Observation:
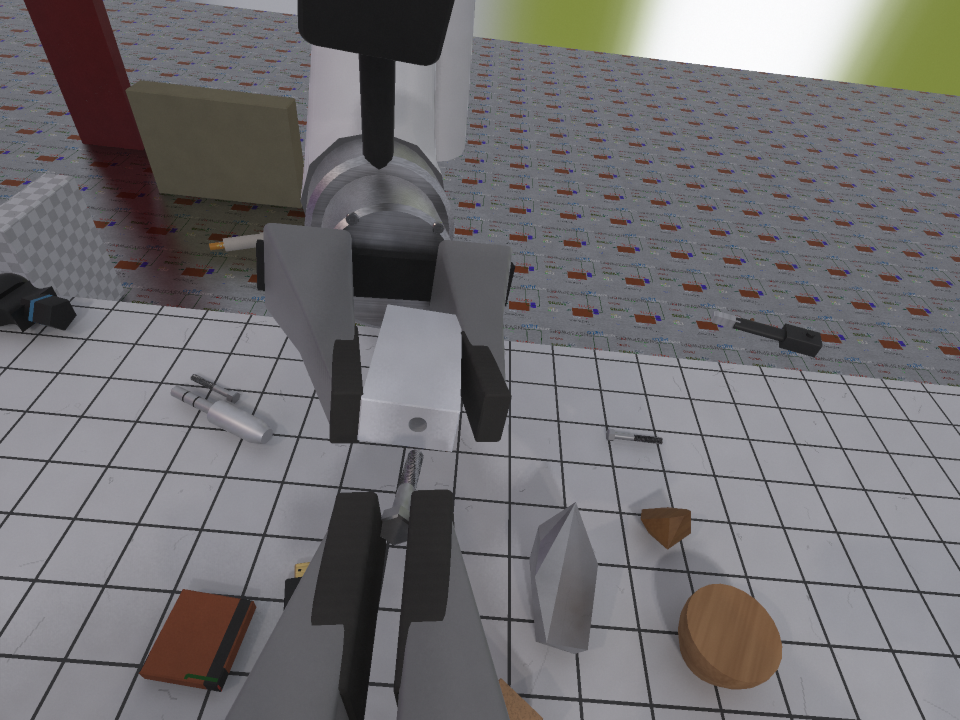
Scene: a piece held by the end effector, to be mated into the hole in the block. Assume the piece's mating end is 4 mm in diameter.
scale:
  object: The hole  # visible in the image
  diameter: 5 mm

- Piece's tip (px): [415, 456]
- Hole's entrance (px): [417, 424]
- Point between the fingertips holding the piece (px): [398, 518]
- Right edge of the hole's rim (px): [427, 425]
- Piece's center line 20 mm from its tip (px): [404, 499]
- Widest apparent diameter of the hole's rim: 19 px
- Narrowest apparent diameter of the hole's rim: 15 px
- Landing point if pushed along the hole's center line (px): [418, 429]

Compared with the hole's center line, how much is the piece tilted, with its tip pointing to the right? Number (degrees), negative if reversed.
4

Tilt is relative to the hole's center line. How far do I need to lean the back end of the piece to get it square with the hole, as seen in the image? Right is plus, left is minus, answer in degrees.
4°

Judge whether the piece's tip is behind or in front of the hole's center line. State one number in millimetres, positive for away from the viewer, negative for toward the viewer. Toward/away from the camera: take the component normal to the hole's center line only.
1

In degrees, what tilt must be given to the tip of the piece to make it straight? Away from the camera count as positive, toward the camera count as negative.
-14°

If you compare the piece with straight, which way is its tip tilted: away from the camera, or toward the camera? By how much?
Away from the camera, 14 degrees
